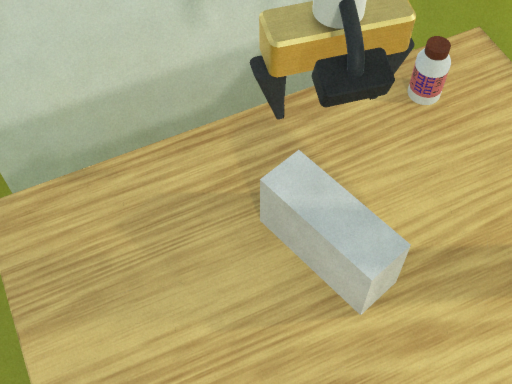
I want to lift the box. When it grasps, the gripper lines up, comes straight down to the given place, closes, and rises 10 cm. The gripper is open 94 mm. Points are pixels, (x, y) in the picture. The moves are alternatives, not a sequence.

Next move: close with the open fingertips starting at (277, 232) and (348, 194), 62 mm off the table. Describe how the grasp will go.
It's held firmly, and lifts cleanly.

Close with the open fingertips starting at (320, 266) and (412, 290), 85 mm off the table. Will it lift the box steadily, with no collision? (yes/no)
no

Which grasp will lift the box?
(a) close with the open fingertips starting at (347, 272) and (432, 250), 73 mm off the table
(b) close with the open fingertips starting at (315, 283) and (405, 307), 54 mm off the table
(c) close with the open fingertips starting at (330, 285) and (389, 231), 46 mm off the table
(c)

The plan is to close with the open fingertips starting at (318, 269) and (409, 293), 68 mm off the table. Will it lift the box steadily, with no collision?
No

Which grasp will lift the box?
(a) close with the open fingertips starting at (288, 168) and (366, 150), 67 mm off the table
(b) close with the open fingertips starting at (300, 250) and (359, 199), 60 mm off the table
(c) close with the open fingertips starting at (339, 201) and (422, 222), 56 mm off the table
(b)
